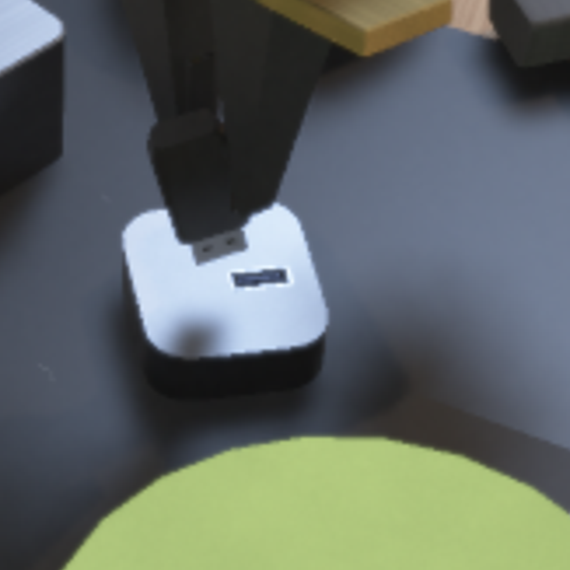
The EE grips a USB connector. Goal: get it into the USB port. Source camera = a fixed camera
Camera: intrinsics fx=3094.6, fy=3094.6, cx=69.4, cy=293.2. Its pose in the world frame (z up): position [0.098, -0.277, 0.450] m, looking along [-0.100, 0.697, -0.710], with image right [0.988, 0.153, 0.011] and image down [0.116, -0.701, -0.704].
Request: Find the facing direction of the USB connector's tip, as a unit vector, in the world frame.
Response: [0.17, 0.28, -0.94]
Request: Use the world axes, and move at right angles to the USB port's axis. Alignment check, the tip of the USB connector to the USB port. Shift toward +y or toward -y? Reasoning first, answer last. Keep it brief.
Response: Move to the right ≈ 9.1 mm, along [1.00, 0.07, 0.00]
Move away from the viewer ≈ 3.8 mm, along [-0.07, 1.00, 0.00]
y: 9.1 × 0.07 + 3.8 × 1.0 = 4.4 mm
Final answer: +y
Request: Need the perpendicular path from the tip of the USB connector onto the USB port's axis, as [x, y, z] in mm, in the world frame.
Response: [8.8, 4.4, 0.0]
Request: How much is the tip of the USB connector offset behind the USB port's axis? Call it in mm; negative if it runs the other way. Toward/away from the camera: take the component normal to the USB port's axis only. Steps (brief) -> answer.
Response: Tip at (220, 249), USB port at (260, 278)
Gap along the axis ≈ 11.6 mm
Pushed straight in, it lands at (218, 287)
Its miss has a component of 12.3 px toward the viewer
Scale that way ≈ 3.22 px/mm
Offset = 12.3 / 3.22 = 3.8 mm
Final answer: -3.8
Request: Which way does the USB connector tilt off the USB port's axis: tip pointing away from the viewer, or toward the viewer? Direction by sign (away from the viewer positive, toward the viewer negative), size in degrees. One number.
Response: 16
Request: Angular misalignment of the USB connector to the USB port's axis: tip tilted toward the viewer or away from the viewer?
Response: Away
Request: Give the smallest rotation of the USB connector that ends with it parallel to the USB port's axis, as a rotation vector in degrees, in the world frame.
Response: [-16, 10, 0]
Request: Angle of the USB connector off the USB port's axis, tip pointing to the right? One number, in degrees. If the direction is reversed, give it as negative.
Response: 11
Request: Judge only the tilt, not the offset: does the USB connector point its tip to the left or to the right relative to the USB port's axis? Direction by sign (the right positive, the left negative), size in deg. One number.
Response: 11
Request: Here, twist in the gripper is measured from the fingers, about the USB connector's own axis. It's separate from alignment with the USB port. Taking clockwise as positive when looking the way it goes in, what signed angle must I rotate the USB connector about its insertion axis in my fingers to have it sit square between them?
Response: -31°
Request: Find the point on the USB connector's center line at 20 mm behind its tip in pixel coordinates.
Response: (205, 202)
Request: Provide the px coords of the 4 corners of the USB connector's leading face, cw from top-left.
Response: (191, 249), (244, 232), (249, 249), (196, 266)
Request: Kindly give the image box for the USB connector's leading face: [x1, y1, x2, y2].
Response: [191, 232, 249, 266]
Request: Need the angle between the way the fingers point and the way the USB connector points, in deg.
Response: 30
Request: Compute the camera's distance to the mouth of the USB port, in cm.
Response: 68.0 cm
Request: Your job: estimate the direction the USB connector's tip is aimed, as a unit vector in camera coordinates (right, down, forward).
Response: [0.20, 0.49, 0.85]
